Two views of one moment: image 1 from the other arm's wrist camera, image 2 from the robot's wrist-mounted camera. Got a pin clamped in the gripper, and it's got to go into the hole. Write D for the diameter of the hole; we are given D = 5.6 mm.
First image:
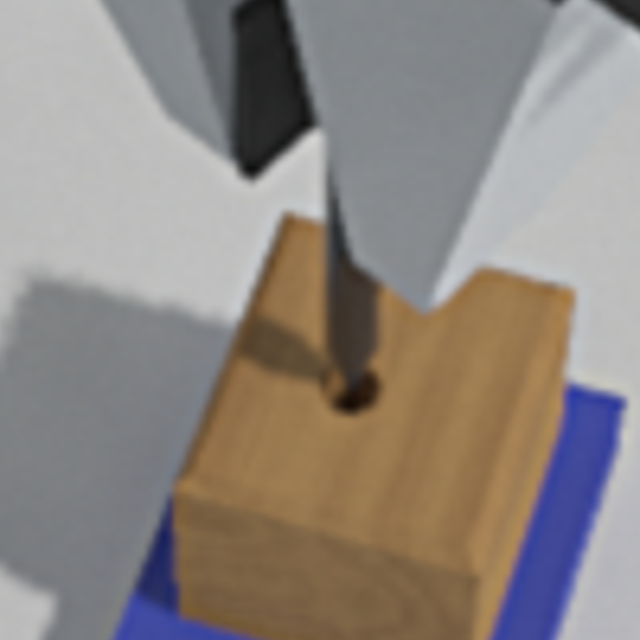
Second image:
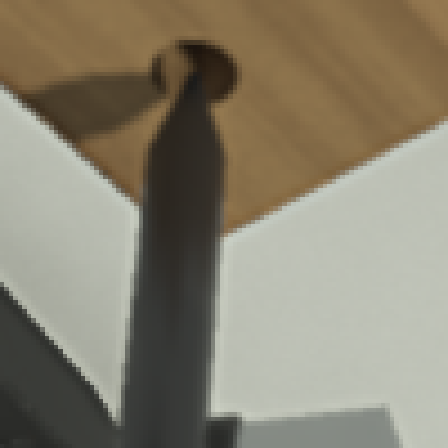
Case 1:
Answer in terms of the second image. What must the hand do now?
It's lined up and straight, so slide it straight in.
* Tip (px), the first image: (350, 386)
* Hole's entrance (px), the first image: (350, 388)
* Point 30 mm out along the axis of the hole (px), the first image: (355, 194)
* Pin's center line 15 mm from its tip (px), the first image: (352, 293)
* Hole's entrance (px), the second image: (195, 73)
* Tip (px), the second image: (193, 75)
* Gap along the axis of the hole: 0.1 mm
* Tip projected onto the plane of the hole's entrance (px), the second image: (193, 73)
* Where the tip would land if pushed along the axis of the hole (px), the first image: (350, 387)
